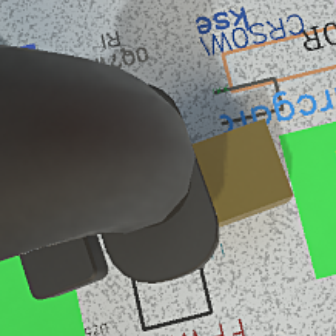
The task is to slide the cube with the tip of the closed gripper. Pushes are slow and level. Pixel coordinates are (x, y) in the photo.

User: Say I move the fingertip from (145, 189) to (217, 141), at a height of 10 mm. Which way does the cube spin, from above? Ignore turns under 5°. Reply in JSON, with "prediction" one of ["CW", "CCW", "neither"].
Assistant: {"prediction": "CW"}
